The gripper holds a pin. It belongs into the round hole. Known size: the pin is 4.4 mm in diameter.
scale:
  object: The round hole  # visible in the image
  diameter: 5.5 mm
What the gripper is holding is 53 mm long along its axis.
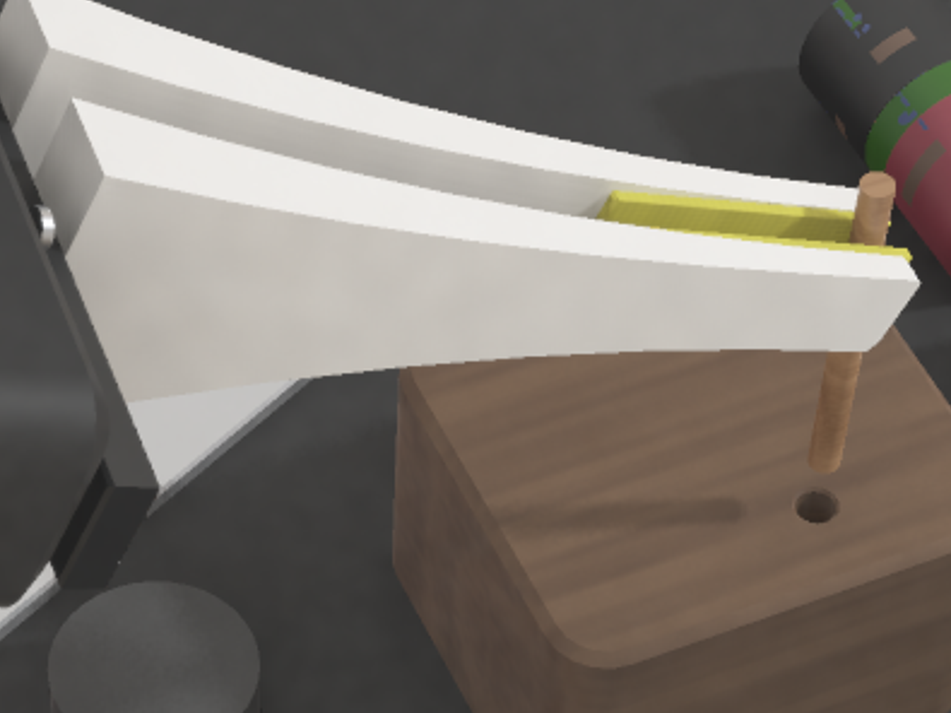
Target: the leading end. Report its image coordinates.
(823, 460)
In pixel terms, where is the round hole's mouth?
(815, 505)
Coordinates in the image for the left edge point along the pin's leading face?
(807, 457)
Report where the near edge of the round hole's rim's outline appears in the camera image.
(812, 520)
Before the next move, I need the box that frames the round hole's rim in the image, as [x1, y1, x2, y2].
[795, 489, 835, 521]
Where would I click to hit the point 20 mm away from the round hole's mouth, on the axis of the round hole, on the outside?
(834, 411)
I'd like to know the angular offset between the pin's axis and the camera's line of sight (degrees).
40
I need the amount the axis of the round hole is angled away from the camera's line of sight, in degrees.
39
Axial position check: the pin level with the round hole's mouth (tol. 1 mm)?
No
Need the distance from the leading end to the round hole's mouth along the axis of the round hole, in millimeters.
9.4
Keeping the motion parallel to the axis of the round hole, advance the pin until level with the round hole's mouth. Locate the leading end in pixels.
(815, 504)
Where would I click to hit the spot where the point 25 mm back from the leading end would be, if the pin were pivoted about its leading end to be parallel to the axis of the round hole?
(848, 337)
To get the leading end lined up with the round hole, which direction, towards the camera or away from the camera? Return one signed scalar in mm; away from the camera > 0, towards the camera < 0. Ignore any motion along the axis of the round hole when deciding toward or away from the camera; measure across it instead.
-0.2
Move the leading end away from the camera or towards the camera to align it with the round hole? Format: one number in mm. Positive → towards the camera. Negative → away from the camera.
0.2
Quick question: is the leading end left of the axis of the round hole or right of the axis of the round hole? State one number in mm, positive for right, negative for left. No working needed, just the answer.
-0.1
